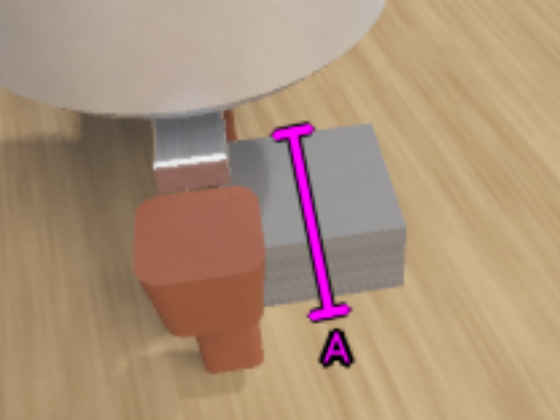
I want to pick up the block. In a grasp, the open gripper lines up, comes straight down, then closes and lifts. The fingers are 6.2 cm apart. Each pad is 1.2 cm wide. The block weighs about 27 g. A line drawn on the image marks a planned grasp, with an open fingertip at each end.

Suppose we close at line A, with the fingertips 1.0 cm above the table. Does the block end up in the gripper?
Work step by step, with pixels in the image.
Open fingertips: (292, 132) and (329, 312)
Way in: clear.
The fingers overlap it by 1.0 cm from their tips.
Width at the pads: 3.6 cm
Once gripped, the pads press on it head-on.
Weight: about 27 g
Center of mass: (307, 213), 0.1 cm horizontally from the middle of where it's gripped
The pads can hold that.
Answer: Yes.
